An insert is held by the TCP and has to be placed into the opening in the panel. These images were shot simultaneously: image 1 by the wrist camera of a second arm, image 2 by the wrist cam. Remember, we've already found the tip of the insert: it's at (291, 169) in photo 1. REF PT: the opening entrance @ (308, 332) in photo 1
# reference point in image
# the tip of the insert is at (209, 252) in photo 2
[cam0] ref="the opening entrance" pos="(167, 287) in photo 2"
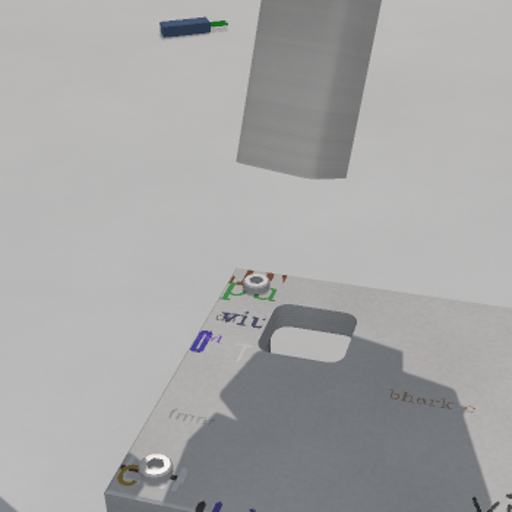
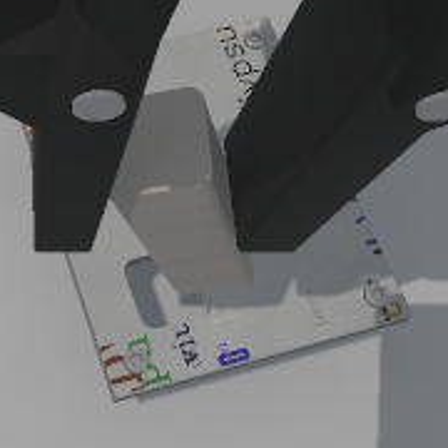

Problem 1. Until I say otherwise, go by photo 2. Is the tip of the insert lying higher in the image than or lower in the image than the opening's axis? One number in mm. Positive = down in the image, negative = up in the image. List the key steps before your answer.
Bottom at (209, 252), opening at (167, 287)
Gap along the axis ≈ 28.0 mm
Pushed straight in, it lands at (174, 302)
Its miss has a component of 15.5 px down in the image
Scale that way ≈ 5.05 px/mm
Offset = 15.5 / 5.05 = 3.1 mm
=> 3.1
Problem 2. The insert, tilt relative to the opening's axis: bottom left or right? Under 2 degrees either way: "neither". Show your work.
Bottom at (209, 252)
30 mm back along its center line: (176, 187)
If it were straight, that would be at (262, 176)
The difference has a component of 83.2 px left
At about 7.49 px/mm, that's 83.2 / 7.49 = 11.1 mm
Its top leans asin(11.1 / 30) = 22° that way, so its bottom points right
=> right
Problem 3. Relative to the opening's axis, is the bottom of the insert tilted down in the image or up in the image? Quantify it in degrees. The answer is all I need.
1 degree up
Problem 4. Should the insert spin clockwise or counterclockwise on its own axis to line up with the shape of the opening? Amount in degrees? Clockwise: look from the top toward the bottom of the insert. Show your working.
Across its bottom, its midline runs from (169, 257) to (250, 247)
Matched to the opening, that would run from (171, 267) to (247, 238)
So it's rolled about 15° clockwise
=> 15 degrees counterclockwise
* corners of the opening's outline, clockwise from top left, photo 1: (277, 302), (360, 314), (341, 364), (253, 349)
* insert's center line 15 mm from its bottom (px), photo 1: (311, 58)
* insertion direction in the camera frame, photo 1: [0.02, 0.75, 0.66]
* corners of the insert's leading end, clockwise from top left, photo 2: (165, 220), (245, 210), (255, 287), (173, 295)
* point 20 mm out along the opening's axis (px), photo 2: (190, 251)
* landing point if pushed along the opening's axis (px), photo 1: (288, 329)
